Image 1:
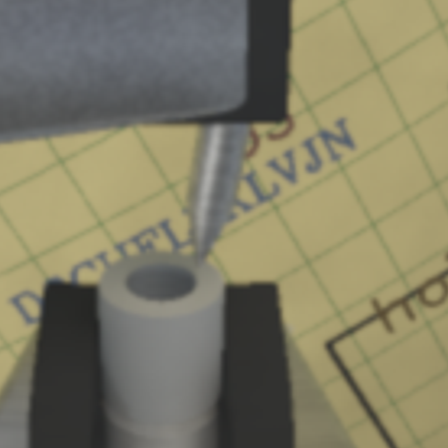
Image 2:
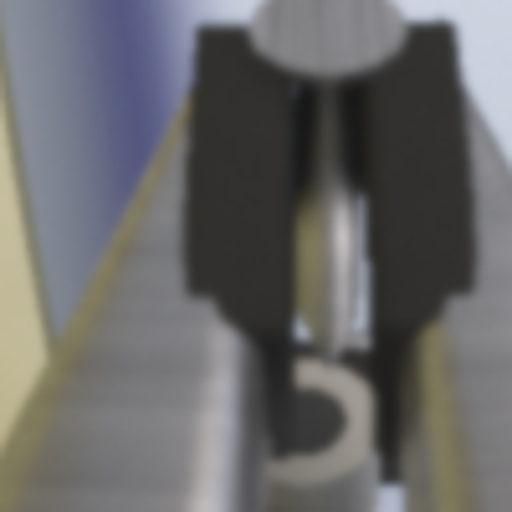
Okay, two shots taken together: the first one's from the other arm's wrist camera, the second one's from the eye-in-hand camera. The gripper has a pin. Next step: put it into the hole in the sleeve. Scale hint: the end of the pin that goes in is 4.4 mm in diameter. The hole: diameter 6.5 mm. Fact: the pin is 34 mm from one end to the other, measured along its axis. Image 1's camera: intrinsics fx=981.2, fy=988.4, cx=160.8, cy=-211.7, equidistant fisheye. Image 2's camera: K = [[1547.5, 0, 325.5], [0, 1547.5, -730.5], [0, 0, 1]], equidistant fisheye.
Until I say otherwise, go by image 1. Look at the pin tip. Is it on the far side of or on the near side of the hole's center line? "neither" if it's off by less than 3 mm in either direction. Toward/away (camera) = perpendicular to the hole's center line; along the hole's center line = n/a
neither
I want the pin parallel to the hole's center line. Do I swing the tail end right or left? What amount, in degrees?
Left, 8.0°
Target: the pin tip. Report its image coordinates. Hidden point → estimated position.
(198, 265)
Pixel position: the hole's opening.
(161, 282)
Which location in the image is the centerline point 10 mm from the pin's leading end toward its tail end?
(217, 166)
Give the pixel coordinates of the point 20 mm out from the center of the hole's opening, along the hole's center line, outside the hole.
(161, 80)
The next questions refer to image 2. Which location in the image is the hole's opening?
(303, 420)
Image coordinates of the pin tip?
(328, 365)
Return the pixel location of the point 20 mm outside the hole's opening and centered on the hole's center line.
(296, 278)
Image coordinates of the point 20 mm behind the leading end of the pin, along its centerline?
(328, 183)
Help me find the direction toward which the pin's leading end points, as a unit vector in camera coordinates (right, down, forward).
[0.00, 0.98, 0.18]
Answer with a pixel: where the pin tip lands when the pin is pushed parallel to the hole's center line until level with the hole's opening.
(328, 384)
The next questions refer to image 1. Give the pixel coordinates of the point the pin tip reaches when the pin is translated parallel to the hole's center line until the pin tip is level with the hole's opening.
(198, 293)
